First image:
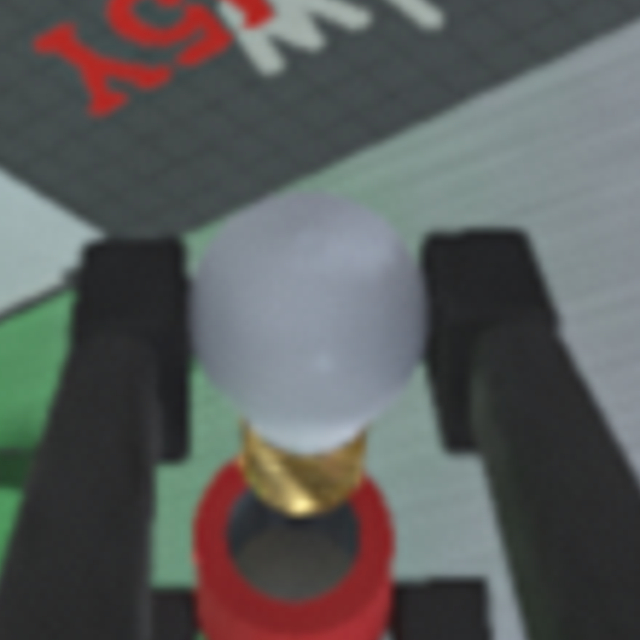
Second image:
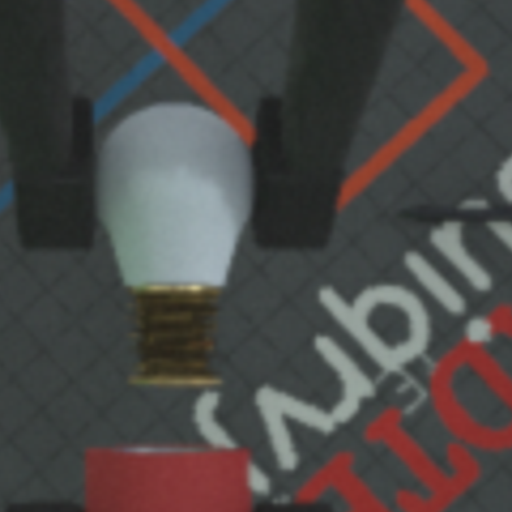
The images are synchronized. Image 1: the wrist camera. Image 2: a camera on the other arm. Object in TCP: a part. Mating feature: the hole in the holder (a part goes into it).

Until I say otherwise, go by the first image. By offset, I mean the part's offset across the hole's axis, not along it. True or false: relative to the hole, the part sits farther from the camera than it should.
True
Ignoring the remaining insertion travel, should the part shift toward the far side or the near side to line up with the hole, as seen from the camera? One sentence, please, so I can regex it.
It should shift toward the near side.
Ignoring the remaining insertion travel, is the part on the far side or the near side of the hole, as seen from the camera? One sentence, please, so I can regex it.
It is on the far side.
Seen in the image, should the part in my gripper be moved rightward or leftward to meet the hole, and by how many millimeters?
Leftward, 0.9 mm
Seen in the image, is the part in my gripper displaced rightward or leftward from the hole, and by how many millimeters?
Rightward, 0.9 mm
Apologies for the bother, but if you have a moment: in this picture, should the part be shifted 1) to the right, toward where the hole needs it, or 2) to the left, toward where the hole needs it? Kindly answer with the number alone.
2
